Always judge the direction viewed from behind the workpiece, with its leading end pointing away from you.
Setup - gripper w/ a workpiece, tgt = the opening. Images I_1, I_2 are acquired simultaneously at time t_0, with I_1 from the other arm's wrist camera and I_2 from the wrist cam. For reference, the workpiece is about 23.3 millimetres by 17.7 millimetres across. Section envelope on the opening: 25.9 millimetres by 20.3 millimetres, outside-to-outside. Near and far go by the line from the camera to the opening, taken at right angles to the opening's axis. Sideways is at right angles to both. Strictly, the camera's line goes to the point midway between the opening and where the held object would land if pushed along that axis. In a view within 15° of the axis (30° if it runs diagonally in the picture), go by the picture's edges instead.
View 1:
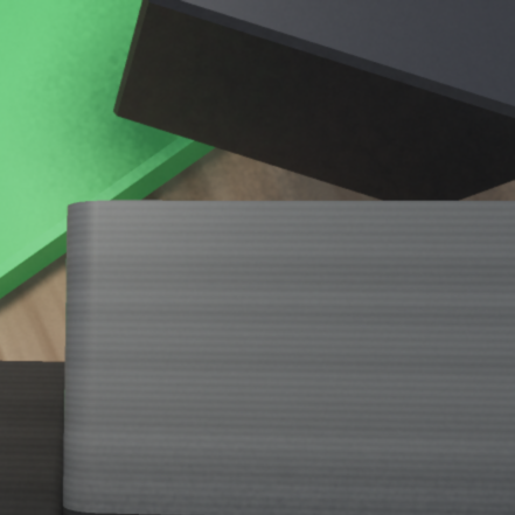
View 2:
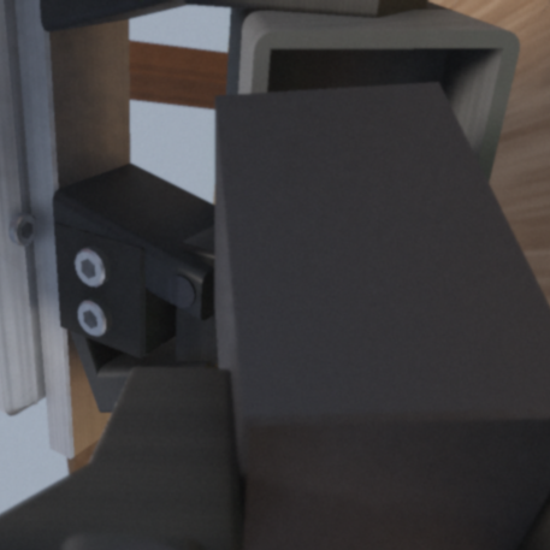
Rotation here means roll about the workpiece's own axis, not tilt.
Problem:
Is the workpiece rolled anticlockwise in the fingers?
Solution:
Yes

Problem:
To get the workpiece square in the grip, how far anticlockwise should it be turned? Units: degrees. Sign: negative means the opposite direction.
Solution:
-3
